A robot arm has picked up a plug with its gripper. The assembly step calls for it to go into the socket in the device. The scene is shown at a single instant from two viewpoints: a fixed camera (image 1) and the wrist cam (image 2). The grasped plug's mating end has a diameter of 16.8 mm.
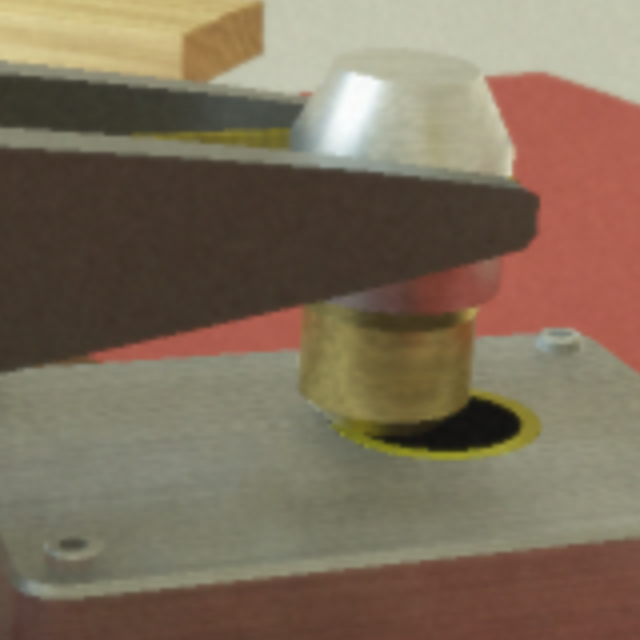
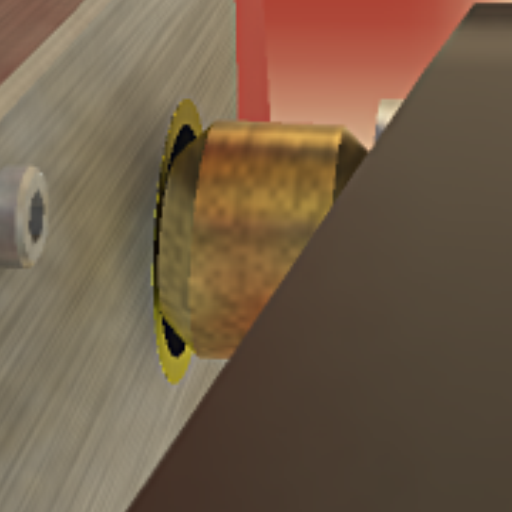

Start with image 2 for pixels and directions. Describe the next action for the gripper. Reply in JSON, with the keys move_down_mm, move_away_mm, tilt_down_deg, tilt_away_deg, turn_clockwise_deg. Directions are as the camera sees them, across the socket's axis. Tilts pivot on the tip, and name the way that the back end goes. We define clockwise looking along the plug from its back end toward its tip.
{"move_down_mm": 0.2, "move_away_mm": 5.2, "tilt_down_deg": -2, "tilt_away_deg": -1, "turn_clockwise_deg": 0}
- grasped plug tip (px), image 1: [382, 412]
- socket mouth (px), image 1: [435, 420]
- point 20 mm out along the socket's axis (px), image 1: [446, 222]
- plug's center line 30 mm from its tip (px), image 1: [404, 113]
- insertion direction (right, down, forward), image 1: [-0.07, 0.93, 0.35]
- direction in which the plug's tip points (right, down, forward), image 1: [-0.09, 0.92, 0.38]
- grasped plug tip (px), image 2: [174, 236]
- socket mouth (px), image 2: [182, 239]
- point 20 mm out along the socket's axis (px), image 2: [454, 242]
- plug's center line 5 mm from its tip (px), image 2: [245, 239]
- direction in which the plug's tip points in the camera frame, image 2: [-1.00, -0.05, -0.07]
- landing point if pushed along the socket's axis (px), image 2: [168, 236]
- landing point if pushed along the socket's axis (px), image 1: [381, 416]
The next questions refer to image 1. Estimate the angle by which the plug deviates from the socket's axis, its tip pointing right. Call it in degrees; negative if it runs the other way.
-1.4
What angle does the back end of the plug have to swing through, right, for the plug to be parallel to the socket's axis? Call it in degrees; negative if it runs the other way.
-1.4
